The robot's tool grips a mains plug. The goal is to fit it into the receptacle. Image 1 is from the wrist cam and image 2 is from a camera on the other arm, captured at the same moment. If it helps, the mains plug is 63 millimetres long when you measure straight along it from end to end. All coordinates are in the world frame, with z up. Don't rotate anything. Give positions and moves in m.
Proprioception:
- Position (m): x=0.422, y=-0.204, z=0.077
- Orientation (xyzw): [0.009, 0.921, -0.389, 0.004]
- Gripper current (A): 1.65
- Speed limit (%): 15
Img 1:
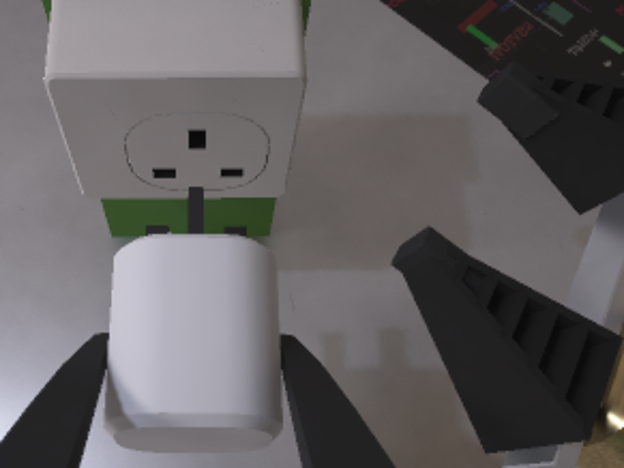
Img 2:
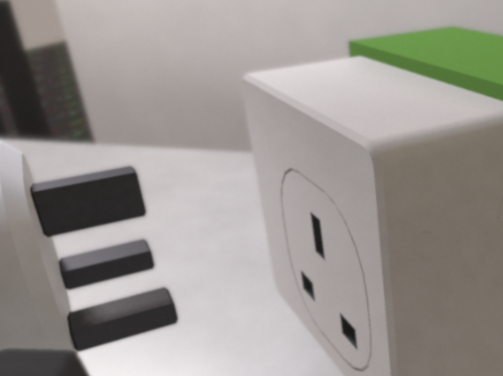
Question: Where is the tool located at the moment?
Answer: x=0.422, y=-0.204, z=0.077
